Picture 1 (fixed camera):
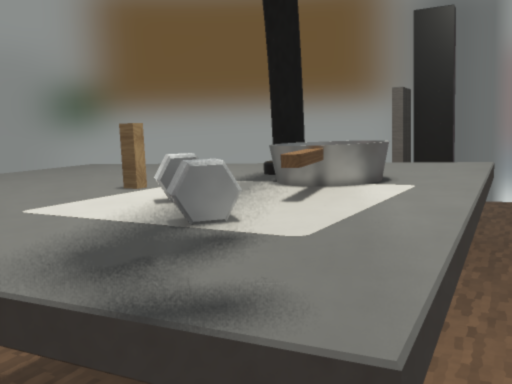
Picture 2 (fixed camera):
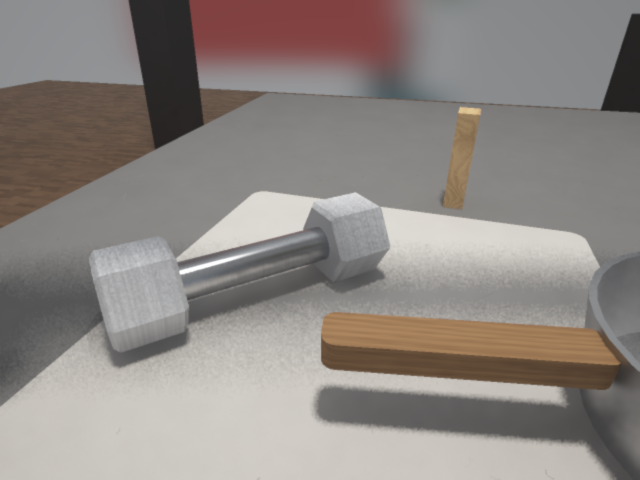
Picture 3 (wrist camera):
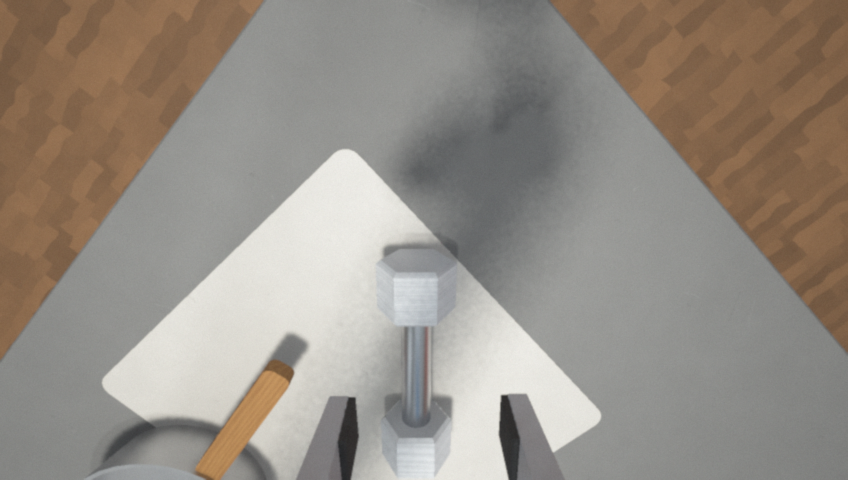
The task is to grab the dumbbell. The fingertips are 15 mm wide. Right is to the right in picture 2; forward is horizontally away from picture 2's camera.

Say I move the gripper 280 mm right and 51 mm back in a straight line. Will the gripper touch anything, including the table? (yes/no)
no
